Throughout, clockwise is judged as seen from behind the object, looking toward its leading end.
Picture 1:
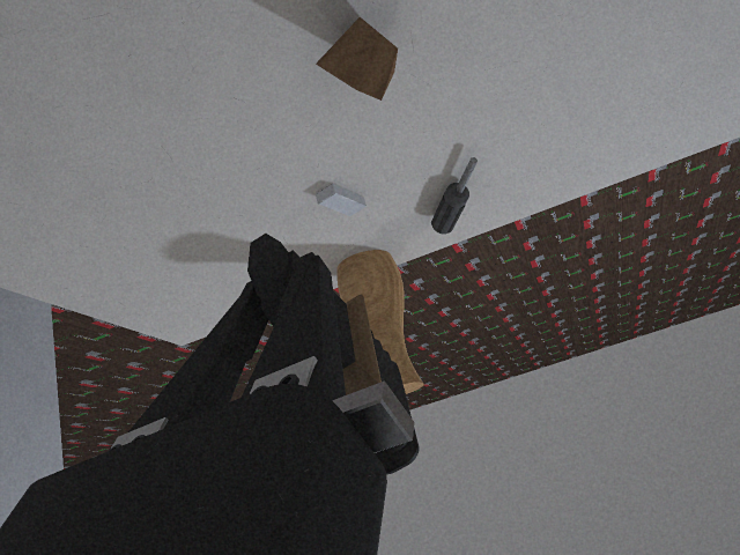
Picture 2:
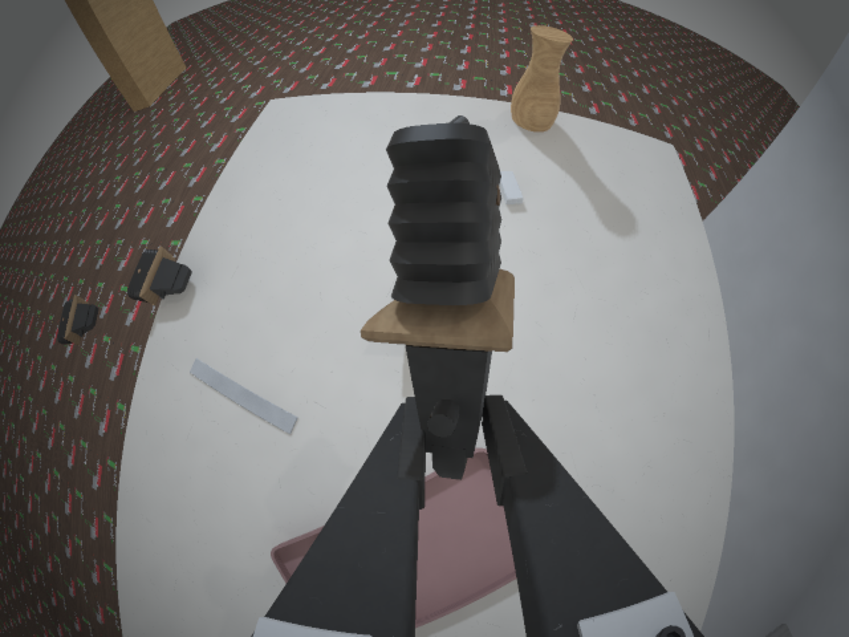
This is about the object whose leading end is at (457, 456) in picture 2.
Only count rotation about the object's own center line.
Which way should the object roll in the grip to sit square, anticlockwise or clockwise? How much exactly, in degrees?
anticlockwise, 13.9°
